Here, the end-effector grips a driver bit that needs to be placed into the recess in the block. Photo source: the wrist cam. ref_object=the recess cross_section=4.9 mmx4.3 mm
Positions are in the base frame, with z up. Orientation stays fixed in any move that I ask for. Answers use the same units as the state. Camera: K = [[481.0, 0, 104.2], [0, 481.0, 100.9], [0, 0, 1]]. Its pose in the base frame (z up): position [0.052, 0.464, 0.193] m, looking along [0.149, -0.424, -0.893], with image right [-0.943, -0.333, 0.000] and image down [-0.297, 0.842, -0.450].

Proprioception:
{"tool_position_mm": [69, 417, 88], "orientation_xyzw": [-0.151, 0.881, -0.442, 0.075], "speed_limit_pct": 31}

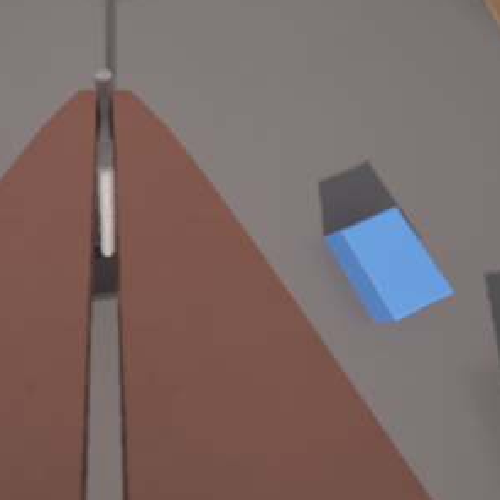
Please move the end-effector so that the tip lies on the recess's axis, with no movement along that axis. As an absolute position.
[72, 418, 88]
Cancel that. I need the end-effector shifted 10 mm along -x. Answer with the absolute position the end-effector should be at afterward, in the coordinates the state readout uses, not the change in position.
[59, 417, 88]
